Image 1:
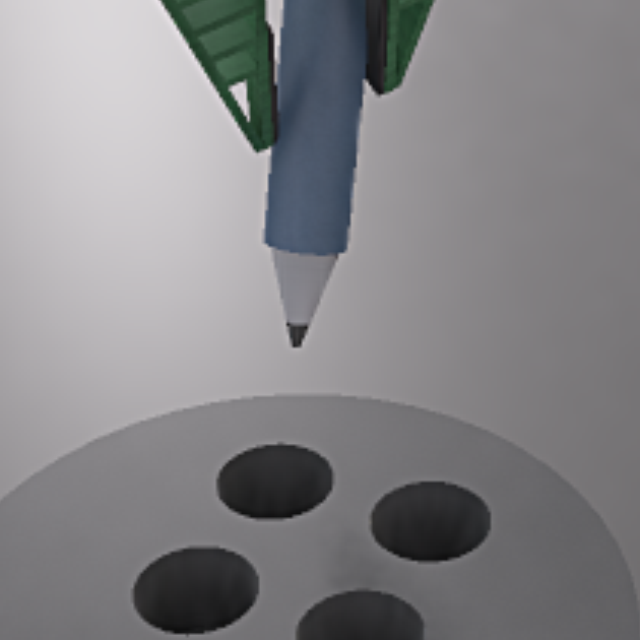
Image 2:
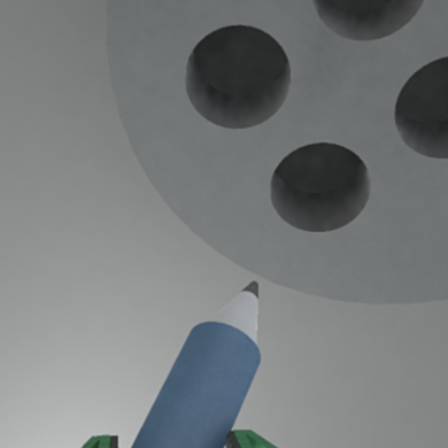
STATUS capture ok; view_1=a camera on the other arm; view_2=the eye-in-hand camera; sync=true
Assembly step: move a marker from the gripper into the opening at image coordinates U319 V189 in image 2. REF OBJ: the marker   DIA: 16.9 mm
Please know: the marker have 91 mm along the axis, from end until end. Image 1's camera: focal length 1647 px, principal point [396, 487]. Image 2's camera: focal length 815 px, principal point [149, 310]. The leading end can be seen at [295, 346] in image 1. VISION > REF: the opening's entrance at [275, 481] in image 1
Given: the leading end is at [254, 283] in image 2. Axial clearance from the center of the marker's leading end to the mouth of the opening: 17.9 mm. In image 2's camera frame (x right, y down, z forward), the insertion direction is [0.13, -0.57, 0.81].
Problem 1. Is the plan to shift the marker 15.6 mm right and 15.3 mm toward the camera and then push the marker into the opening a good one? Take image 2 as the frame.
No. Swing the marker's tail end 17° right and 12° toward the camera, pivoting on its leading end. Then make that move, and slide it straight in.
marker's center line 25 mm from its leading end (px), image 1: [307, 226]
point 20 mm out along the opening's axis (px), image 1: [267, 402]
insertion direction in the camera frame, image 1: [0.03, 0.76, 0.65]
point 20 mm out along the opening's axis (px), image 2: [323, 229]
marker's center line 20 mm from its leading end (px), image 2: [226, 344]
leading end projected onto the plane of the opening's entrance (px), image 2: [256, 245]
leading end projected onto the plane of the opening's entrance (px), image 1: [301, 415]
